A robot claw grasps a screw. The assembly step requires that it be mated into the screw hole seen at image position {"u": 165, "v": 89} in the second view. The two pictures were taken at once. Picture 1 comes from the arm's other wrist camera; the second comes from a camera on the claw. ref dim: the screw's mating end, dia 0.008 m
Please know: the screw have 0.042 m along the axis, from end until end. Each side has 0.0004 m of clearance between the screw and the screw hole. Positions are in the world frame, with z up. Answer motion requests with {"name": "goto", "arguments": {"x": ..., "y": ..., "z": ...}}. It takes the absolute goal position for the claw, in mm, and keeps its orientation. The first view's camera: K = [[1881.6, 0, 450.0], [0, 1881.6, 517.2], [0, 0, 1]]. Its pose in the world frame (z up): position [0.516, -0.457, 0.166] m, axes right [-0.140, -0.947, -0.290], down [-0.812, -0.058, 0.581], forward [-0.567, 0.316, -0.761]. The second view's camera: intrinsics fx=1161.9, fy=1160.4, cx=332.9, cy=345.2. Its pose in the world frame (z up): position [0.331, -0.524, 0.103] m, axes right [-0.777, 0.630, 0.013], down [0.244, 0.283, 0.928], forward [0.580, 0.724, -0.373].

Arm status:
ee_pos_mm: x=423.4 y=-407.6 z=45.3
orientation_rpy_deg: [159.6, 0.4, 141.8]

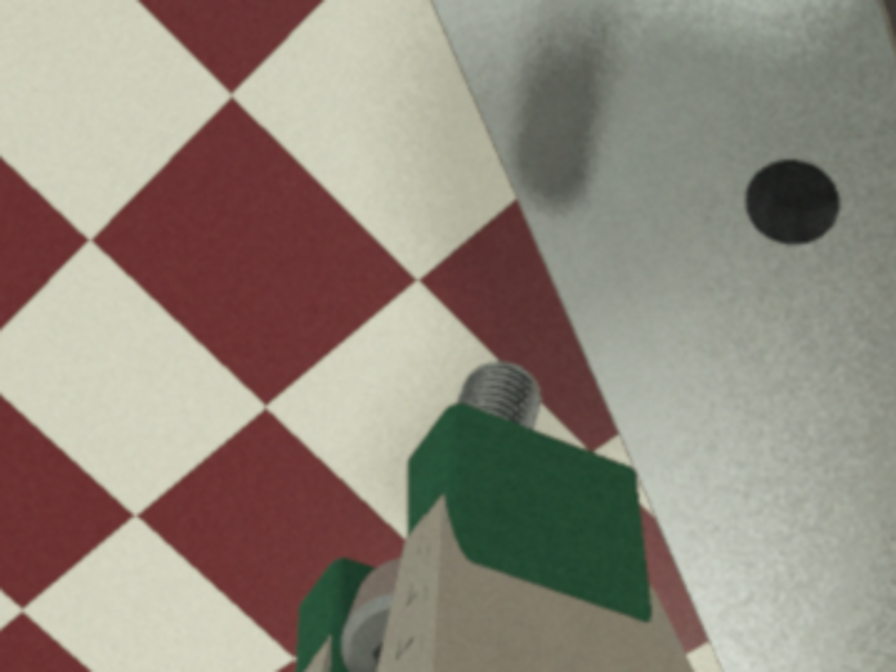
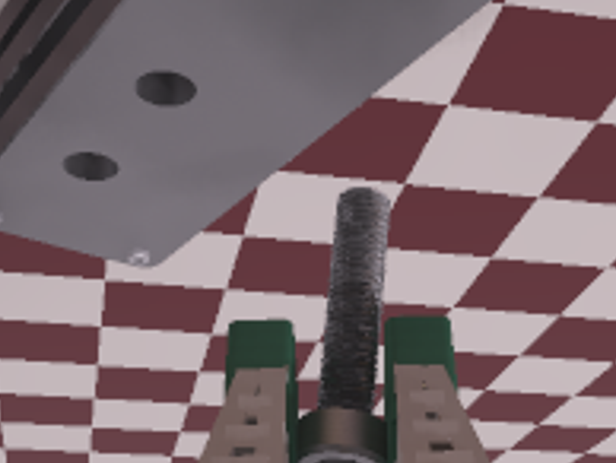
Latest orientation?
[159.6, 0.4, 141.8]
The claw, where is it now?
x=423.4 y=-407.6 z=45.3
